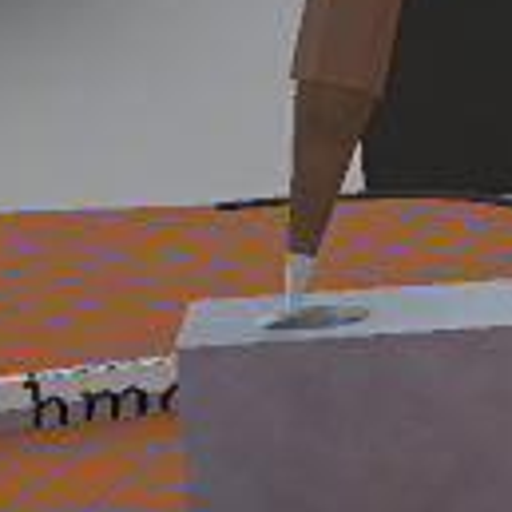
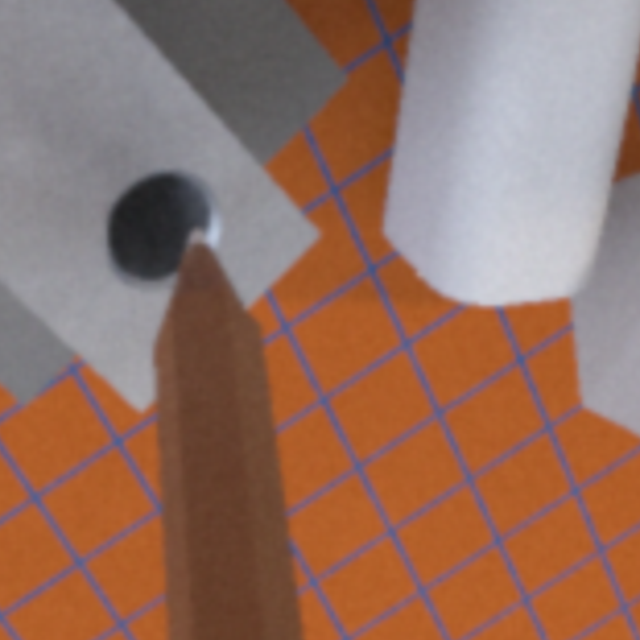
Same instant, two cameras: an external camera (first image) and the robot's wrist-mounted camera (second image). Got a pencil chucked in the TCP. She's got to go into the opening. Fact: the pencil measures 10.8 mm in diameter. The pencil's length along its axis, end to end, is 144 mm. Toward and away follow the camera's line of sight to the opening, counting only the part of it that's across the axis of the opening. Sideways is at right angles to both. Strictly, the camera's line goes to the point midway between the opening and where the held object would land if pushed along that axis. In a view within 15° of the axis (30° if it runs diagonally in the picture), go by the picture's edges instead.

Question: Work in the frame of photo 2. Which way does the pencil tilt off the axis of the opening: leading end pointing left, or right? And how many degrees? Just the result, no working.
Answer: Right, 12°
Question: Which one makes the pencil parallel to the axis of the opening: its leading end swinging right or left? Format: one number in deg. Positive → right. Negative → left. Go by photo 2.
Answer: -12
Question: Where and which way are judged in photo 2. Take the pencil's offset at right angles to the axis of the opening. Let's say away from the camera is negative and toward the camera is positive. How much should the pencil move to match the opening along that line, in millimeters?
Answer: +2.2 mm
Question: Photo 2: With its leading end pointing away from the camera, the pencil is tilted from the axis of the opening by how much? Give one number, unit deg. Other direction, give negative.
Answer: +15
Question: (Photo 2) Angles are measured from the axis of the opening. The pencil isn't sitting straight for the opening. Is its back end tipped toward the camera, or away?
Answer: Toward
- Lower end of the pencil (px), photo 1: (289, 312)
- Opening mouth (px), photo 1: (312, 317)
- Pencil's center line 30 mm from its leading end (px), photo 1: (343, 48)
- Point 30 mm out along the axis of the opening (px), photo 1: (294, 51)
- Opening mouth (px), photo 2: (161, 231)
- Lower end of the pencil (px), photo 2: (197, 233)
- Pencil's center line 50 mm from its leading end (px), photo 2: (217, 454)
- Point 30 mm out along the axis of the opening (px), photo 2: (267, 366)
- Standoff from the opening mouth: 1.3 mm
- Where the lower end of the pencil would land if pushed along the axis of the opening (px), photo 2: (192, 227)
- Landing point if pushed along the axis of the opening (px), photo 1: (290, 323)
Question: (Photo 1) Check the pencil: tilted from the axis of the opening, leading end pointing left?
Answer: Yes
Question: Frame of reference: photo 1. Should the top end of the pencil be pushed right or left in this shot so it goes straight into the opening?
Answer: Left.
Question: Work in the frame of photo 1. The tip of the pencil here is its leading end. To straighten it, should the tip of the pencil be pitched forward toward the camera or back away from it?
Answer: The tip should be pitched back away from the camera.
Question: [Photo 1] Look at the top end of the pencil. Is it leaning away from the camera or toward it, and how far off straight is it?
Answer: Away from the camera, 11 degrees
